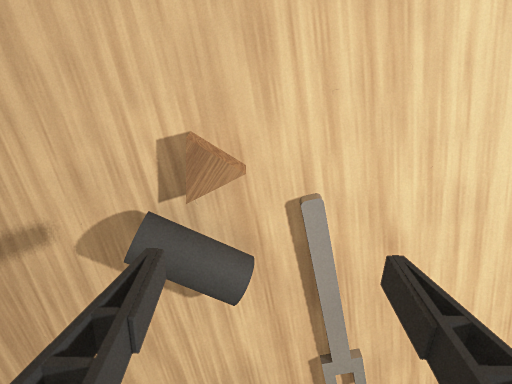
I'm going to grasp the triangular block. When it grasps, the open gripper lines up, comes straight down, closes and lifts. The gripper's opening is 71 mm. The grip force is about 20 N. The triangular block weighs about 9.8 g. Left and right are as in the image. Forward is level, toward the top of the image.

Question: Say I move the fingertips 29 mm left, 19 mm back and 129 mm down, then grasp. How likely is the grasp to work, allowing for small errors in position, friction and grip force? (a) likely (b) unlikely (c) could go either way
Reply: c
